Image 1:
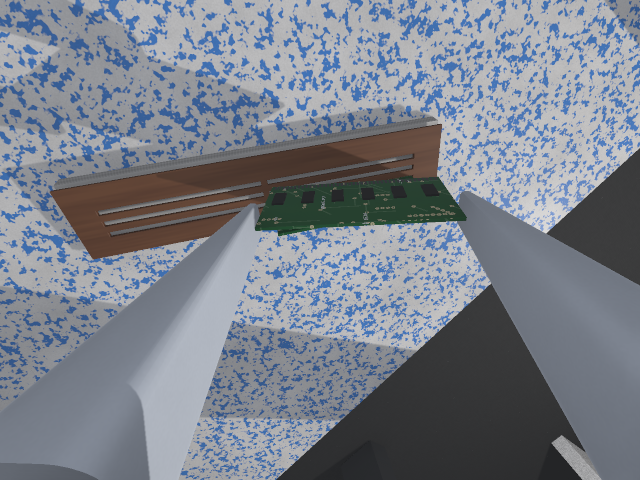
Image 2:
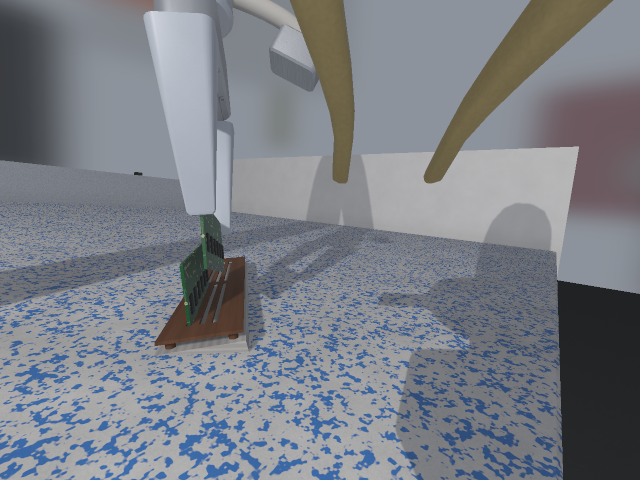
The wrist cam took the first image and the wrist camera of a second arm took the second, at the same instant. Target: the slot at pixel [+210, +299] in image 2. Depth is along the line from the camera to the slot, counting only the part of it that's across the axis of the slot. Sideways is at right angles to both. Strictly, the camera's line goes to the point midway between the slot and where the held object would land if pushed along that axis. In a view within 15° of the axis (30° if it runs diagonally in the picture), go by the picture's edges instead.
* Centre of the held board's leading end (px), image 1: (353, 183)
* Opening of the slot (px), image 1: (343, 179)
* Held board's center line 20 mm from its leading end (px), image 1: (354, 201)
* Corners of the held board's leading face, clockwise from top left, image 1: (276, 186), (434, 176), (433, 179), (276, 189)
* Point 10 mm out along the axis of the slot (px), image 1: (348, 186)
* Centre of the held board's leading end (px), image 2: (216, 270)
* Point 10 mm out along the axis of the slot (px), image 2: (208, 285)
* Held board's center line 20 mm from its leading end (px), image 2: (213, 241)
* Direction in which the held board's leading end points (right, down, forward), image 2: [0.11, 0.99, -0.10]
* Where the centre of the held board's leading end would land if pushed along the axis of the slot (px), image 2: (219, 298)
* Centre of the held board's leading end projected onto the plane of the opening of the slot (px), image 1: (343, 170)

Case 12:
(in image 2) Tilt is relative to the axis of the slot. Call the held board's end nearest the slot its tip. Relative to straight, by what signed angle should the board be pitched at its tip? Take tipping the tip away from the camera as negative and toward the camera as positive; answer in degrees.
-14°

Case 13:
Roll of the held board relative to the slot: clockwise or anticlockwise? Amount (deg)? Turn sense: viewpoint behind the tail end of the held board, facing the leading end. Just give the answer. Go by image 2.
Clockwise, 1 deg

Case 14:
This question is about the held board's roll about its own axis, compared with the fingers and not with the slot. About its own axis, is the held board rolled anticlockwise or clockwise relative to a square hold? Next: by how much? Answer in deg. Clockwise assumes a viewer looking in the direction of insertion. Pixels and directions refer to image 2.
0 deg

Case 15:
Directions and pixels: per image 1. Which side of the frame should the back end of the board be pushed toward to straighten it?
Right

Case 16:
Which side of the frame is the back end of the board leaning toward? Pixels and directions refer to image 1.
Left
